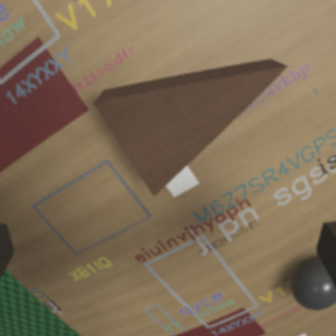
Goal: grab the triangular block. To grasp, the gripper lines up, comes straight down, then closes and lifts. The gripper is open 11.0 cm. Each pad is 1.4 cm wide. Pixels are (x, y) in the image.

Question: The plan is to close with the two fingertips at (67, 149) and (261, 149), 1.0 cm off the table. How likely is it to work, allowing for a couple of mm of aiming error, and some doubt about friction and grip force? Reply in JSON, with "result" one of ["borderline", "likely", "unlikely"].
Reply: {"result": "borderline"}
